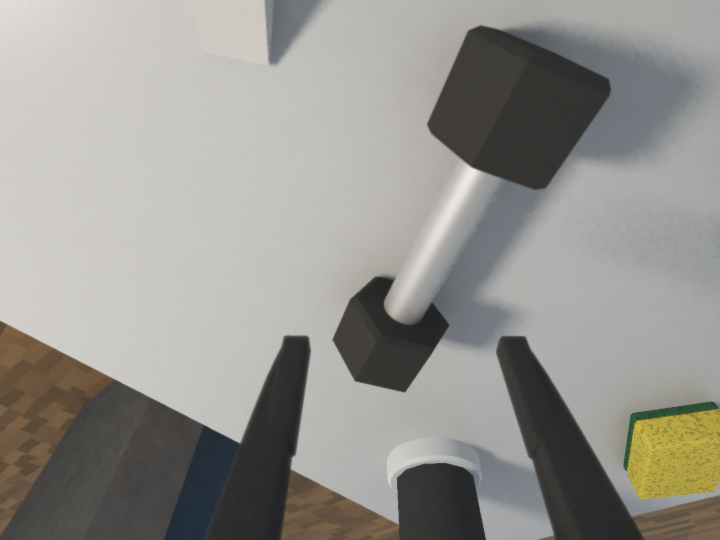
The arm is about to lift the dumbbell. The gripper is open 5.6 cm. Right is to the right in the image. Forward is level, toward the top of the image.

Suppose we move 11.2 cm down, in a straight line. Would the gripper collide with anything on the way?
Yes
